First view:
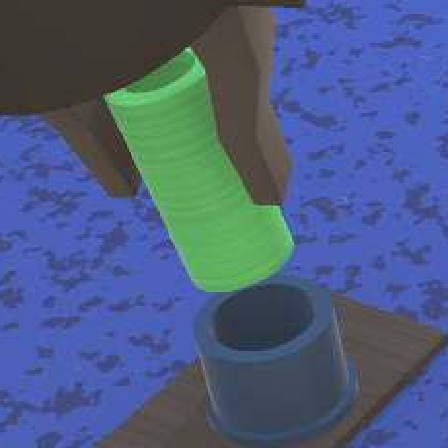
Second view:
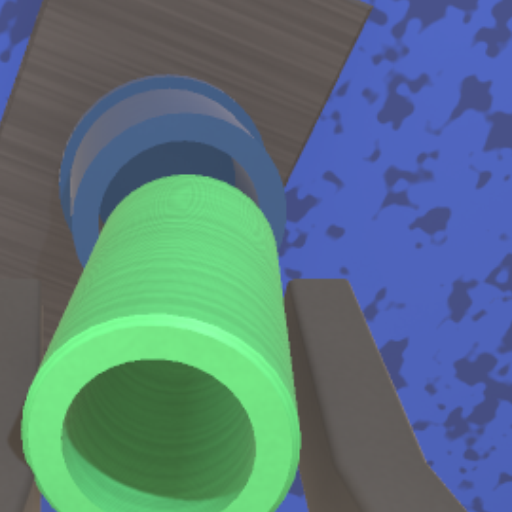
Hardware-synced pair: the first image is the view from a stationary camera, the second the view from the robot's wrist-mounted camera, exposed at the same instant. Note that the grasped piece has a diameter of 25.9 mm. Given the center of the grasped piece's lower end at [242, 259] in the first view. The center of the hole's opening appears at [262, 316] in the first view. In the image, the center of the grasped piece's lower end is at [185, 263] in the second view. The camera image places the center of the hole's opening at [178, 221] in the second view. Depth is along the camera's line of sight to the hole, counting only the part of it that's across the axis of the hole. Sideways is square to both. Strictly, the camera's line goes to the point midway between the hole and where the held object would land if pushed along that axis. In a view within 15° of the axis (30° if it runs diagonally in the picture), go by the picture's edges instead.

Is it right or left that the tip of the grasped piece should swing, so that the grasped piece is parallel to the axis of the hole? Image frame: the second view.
Left
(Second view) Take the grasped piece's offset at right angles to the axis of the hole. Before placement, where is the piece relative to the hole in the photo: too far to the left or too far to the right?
It's too far to the left.
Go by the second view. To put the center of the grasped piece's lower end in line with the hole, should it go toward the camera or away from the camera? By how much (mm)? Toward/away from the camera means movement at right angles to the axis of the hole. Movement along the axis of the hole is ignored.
Toward, 0.1 mm
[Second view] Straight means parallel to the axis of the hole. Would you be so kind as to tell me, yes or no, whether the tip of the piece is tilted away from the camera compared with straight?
Yes
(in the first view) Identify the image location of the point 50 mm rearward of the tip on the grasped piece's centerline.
[162, 84]
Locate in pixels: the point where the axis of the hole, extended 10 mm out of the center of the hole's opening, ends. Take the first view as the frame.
[255, 285]
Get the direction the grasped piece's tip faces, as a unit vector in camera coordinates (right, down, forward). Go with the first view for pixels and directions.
[0.22, 0.78, 0.58]
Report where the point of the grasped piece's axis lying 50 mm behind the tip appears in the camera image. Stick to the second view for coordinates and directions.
[159, 429]
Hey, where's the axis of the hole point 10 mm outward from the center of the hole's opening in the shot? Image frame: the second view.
[186, 240]
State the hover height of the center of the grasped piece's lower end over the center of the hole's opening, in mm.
18.5 mm
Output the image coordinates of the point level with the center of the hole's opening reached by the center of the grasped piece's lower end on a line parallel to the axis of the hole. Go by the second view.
[171, 226]
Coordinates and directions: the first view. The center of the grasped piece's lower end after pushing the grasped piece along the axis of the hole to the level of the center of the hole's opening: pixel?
[257, 318]
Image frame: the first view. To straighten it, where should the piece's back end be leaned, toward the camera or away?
It should be leaned toward the camera.
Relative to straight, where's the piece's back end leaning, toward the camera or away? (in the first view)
It's leaning away from the camera.
